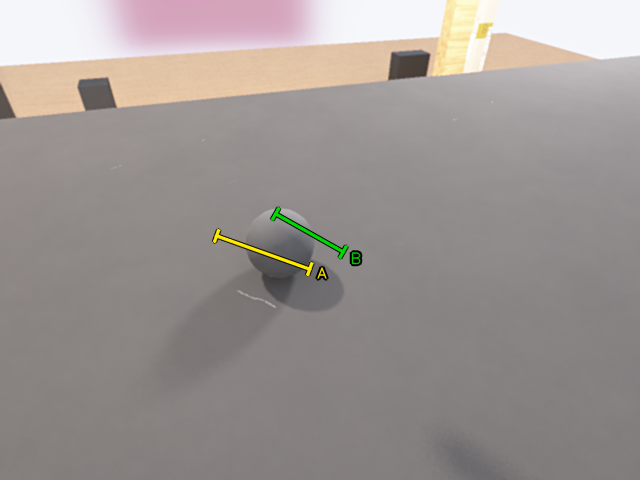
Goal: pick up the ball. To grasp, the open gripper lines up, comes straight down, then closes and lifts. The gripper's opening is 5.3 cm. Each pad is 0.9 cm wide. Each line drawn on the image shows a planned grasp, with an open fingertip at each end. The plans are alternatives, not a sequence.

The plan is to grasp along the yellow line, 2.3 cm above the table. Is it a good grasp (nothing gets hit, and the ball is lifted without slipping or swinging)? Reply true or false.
false

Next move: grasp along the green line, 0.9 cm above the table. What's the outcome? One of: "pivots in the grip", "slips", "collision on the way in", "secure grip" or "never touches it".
never touches it
